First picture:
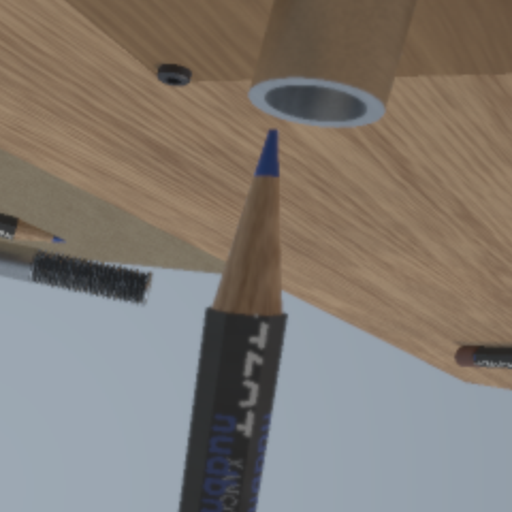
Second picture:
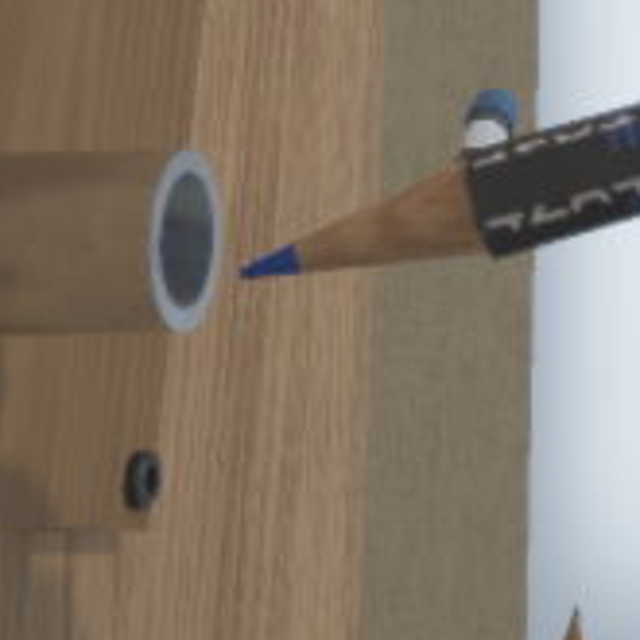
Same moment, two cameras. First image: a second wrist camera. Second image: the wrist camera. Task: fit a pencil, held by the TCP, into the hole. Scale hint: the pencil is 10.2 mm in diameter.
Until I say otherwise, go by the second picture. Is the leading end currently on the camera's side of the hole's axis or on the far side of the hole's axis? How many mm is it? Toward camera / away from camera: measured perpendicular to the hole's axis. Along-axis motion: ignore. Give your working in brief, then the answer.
The second picture: leading end at [241, 274], hole at [187, 240]
The first picture: leading end at [273, 129], hole at [315, 104]
Let g be the gap along the axis, d the offset away from the second picture's camera, and s the offset downward in the second picture
s ≈ 3.0 mm
In the second picture it looks 4.6 mm out along the axis: 0.93 g + 0.37 d = 4.6
In the first picture it looks -3.9 mm across the axis (right is positive): -0.82 d - 0.57 s = -3.9
Solving: g = 3.9 mm, d = 2.7 mm
=> 2.7 mm to the far side
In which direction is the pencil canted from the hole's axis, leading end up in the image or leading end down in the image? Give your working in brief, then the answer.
Leading end at [241, 274]
30 mm back along its center line: [571, 178]
If it were straight, that would be at [581, 268]
The difference has a component of 90.0 px up in the image
At about 11.47 px/mm, that's 90.0 / 11.47 = 7.8 mm
Its tail end leans asin(7.8 / 30) = 15° that way, so its leading end points down in the image
=> down
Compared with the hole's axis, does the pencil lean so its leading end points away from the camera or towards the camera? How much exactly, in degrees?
2° towards
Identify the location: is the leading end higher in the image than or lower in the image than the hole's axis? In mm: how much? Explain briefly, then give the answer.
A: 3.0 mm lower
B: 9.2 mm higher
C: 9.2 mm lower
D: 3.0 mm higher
Leading end at [241, 274], hole at [187, 240]
Gap along the axis ≈ 3.9 mm
Pushed straight in, it lands at [198, 275]
Its miss has a component of 35.2 px down in the image
Scale that way ≈ 11.6 px/mm
Offset = 35.2 / 11.6 = 3.0 mm
=> A
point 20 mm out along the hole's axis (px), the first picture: [268, 269]
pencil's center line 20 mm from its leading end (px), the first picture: [248, 297]
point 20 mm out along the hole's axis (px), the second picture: [416, 236]
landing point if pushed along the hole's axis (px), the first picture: [282, 96]
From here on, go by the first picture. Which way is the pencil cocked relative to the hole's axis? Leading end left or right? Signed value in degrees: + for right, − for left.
-7
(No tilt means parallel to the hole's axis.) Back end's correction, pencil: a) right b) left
b
